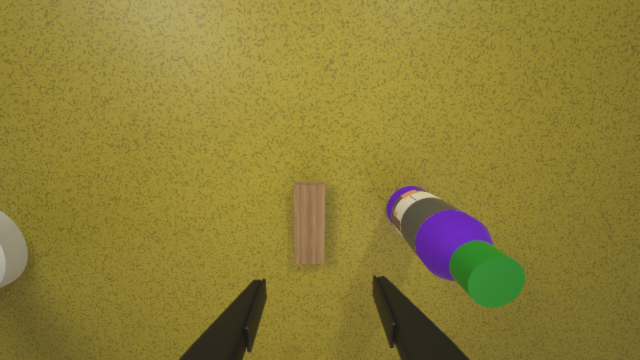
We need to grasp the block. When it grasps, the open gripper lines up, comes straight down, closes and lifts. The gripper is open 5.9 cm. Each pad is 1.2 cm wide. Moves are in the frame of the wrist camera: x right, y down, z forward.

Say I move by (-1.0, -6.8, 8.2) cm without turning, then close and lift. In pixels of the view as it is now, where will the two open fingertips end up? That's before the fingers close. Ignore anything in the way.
(275, 171) and (341, 169)

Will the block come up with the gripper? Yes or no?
No

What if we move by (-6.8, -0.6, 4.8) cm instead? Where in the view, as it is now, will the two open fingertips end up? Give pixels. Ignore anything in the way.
(189, 252) and (268, 250)

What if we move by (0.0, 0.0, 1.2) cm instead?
(270, 278) and (368, 276)

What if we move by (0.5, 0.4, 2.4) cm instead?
(282, 277) and (372, 275)

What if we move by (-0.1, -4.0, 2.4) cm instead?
(273, 210) and (363, 208)
